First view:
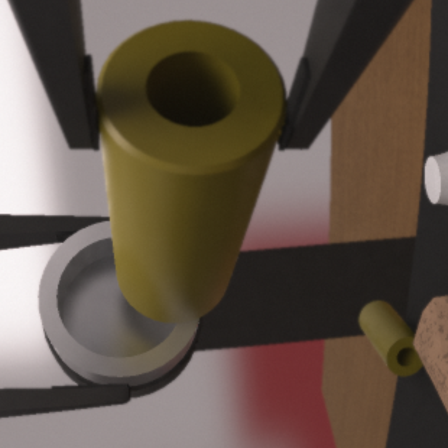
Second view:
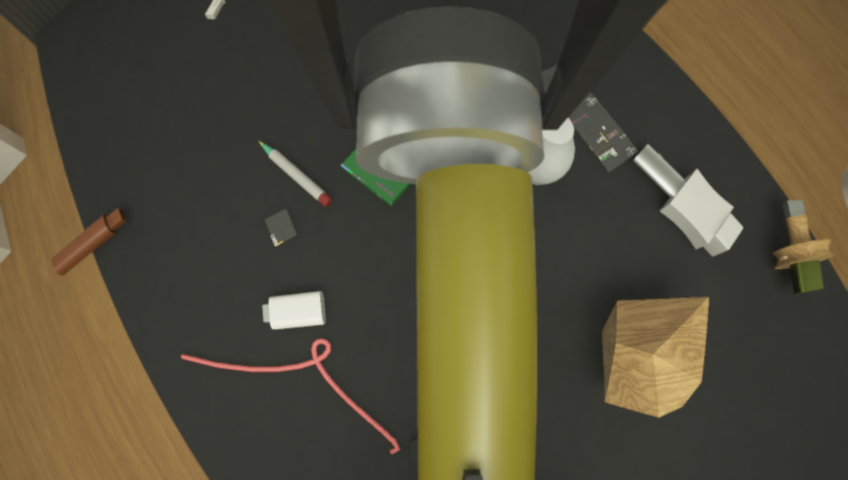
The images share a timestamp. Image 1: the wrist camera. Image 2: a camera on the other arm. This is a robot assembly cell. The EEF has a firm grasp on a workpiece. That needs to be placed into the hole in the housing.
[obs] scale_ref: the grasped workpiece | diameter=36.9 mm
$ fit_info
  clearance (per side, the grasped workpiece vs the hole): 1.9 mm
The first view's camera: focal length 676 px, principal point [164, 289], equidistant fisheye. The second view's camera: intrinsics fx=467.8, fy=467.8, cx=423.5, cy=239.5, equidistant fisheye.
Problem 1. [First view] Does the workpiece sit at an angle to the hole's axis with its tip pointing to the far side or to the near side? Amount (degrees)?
0°
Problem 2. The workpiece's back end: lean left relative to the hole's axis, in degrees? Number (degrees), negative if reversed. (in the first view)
0
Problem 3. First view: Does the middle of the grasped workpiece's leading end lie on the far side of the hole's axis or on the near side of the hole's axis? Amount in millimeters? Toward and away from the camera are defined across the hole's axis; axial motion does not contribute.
9.0 mm to the far side
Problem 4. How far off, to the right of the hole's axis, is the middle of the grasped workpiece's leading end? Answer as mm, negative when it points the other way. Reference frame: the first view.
17.1
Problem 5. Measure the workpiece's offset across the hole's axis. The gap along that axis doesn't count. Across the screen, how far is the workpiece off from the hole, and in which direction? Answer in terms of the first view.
17.1 mm to the right
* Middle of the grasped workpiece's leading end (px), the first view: [173, 268]
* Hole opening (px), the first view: [119, 295]
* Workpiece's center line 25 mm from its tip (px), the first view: [176, 238]
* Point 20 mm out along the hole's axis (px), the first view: [117, 274]
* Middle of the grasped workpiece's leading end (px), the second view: [474, 180]
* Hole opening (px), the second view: [450, 162]
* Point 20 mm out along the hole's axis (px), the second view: [451, 232]
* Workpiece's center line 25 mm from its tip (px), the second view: [476, 259]
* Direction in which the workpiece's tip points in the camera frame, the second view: [-0.01, -0.99, 0.14]
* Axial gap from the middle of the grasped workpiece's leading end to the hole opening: 0.8 mm
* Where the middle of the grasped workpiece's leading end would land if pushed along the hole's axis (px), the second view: [474, 178]
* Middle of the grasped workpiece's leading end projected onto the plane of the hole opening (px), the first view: [173, 269]
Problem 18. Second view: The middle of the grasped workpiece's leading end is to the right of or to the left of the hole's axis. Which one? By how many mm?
6.9 mm right
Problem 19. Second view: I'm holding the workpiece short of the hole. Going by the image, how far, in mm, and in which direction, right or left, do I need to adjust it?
6.9 mm, left
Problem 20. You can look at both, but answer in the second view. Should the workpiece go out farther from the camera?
No
